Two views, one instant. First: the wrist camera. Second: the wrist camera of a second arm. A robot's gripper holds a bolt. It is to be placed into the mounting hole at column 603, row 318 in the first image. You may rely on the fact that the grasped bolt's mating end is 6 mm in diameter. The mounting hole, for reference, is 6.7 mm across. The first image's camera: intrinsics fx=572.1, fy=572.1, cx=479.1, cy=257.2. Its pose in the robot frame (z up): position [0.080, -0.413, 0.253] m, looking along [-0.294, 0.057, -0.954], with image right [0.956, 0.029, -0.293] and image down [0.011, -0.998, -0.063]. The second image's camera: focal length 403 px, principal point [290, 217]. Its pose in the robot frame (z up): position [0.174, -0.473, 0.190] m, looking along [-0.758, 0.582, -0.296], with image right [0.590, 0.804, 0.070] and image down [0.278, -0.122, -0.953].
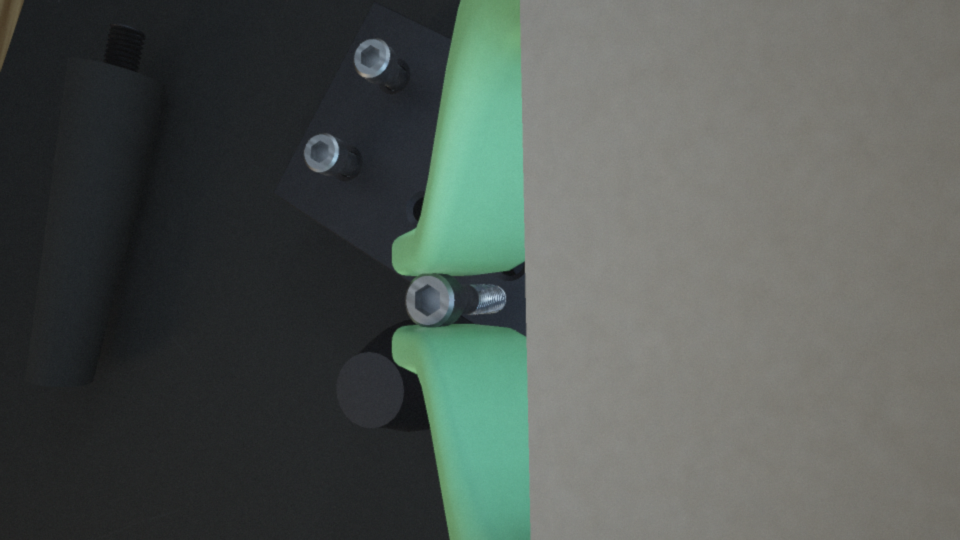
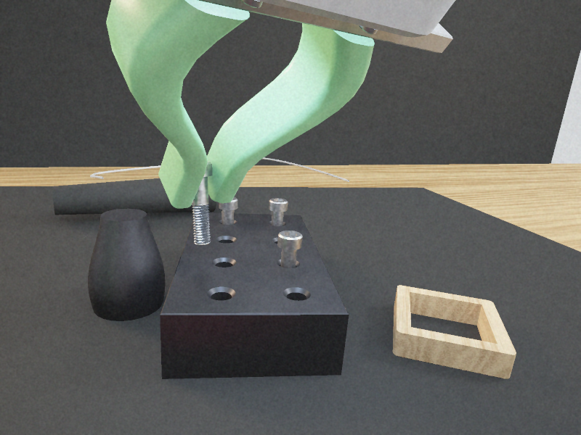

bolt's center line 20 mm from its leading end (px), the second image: [199, 188]
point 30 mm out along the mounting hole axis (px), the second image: [223, 203]
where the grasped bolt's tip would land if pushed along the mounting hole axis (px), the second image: [202, 265]
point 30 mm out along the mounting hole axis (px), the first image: [588, 325]
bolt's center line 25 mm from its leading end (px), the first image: [439, 300]
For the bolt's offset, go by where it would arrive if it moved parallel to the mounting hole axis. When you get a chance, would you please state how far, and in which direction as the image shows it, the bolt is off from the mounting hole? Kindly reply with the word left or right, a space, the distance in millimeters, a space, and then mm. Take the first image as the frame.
left 22 mm
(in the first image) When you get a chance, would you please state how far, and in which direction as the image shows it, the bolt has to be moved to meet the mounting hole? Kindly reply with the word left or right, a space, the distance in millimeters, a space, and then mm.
right 22 mm
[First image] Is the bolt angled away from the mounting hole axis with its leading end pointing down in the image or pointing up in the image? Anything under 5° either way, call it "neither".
neither
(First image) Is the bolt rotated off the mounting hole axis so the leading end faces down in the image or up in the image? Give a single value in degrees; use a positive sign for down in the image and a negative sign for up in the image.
-0.1
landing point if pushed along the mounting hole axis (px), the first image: [504, 298]
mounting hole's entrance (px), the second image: [221, 293]
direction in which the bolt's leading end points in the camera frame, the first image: [0.40, 0.06, 0.92]
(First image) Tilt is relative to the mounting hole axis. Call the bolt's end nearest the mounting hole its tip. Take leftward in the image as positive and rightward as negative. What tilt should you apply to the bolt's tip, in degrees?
6.5°
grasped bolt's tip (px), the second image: [202, 243]
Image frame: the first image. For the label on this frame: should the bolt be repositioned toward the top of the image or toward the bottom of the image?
Bottom
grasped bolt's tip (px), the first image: [493, 298]
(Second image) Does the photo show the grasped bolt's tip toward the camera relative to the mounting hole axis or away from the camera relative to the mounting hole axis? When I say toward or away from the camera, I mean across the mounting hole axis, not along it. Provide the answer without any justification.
away
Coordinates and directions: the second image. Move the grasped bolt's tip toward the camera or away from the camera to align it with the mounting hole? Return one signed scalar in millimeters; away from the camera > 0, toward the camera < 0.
-21
